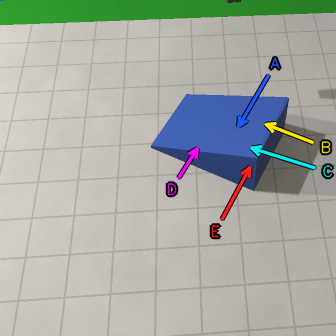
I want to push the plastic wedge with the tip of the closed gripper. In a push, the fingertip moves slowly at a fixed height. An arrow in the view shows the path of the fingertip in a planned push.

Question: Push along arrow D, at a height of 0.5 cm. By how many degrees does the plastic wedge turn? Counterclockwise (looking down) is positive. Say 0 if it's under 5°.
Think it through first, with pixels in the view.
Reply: The push goes from [179, 177] to [197, 149].
In the view, it goes mostly up.
The center of mass is at [232, 135]. Projected to the push's height, it's at [232, 142].
The push's line passes left of the center of mass.
Pushing up, left of the center of mass, turns it clockwise.
Answer: -15
